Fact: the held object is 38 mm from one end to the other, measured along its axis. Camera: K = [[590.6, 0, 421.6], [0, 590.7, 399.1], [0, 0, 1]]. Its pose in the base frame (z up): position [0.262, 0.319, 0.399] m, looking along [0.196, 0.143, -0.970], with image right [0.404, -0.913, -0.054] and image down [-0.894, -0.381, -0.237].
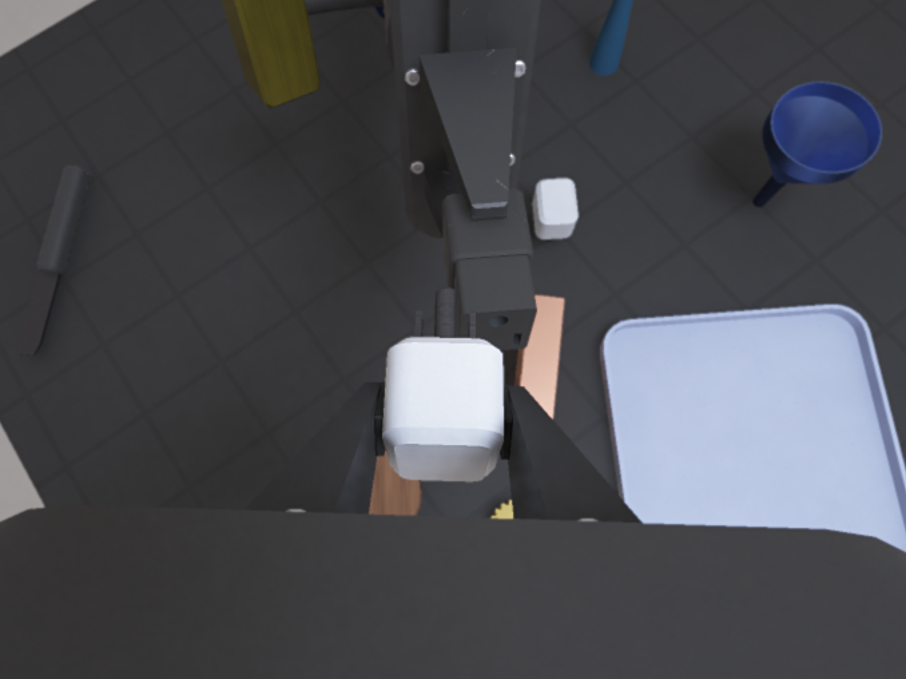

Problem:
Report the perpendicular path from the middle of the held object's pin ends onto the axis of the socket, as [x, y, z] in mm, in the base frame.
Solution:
[3.0, -13.8, -24.3]
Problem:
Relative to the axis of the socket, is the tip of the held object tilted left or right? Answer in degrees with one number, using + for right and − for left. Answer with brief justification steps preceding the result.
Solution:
Tip at (446, 305)
30 mm back along its center line: (443, 426)
If it were straight, that would be at (458, 425)
The difference has a component of 15.4 px left
At about 4.67 px/mm, that's 15.4 / 4.67 = 3.3 mm
Its rear end leans asin(3.3 / 30) = 6° that way, so its tip points right
=> 6
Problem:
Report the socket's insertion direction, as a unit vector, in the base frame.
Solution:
[0.87, 0.47, -0.16]
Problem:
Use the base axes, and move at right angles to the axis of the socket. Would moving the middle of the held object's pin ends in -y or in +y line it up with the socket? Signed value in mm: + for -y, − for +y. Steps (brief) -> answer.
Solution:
Move right ≈ 11.7 mm, along [0.49, -0.87, 0.07]
Move away from the camera ≈ 25.5 mm, along [-0.10, -0.14, -0.98]
y: 11.7 × -0.87 + 25.5 × -0.14 = -13.7 mm
=> 13.7
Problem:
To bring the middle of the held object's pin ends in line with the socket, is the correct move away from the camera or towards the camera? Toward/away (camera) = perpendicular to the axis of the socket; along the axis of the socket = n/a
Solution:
away
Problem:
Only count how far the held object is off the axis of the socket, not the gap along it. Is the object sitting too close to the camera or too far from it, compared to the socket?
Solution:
Too close
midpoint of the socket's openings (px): (496, 332)
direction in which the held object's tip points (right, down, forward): [0.04, -0.92, 0.38]
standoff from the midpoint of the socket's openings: 5.3 mm
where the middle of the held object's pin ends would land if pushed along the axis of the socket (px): (444, 286)
